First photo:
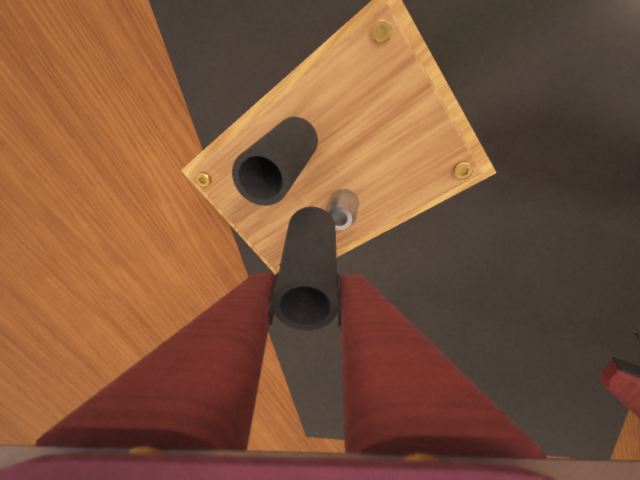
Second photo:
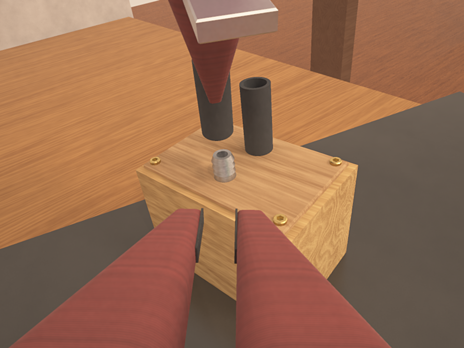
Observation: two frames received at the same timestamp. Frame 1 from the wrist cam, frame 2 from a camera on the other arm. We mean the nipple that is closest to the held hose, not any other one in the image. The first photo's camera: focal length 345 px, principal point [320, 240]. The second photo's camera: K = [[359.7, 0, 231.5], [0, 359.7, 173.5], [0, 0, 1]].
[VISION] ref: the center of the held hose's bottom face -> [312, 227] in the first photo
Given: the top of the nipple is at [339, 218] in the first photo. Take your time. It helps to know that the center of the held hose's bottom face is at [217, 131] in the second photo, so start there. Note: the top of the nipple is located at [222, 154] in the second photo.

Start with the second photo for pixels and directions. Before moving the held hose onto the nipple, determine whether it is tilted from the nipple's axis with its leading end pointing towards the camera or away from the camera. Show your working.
If it were straight, the held hose would be seen about 60° from end-on
It's seen about 51° from end-on
Its back end leans 60 - 51 = 9° towards the camera, so its leading end points away from the camera
Final answer: away
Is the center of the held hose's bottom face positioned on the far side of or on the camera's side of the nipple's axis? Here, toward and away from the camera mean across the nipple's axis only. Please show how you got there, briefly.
The second photo: leading end at [217, 131], nipple at [222, 154]
The first photo: leading end at [312, 227], nipple at [339, 218]
Let g be the gap along the axis, d the offset away from the second photo's camera, and s the offset to the right in the second photo
s ≈ -0.6 mm
In the second photo it looks 12.8 mm out along the axis: 0.83 g + 0.55 d = 12.8
In the first photo it looks -8.6 mm across the axis (right is positive): -0.99 d - 0.11 s = -8.6
Solving: g = 9.6 mm, d = 8.8 mm
Final answer: far side
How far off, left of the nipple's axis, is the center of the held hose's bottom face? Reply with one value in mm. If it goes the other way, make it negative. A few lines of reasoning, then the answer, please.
Leading end at [217, 131], nipple at [222, 154]
Gap along the axis ≈ 9.6 mm
Pushed straight on, it lands at [219, 145]
Its miss has a component of 1.2 px left
Scale that way ≈ 1.82 px/mm
Offset = 1.2 / 1.82 = 0.7 mm
Final answer: 0.7
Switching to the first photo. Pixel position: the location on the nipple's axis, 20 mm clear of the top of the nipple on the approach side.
[331, 245]
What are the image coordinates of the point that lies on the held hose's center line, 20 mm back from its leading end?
[309, 258]
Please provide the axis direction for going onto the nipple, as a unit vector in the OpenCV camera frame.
[0.19, -0.51, 0.84]
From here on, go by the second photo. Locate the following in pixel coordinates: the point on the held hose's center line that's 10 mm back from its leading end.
[216, 116]
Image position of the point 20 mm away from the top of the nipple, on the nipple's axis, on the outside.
[217, 121]
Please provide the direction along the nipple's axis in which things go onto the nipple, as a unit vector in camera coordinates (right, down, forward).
[0.10, 0.80, 0.60]
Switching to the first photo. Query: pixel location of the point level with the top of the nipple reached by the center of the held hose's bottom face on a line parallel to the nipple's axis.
[317, 215]
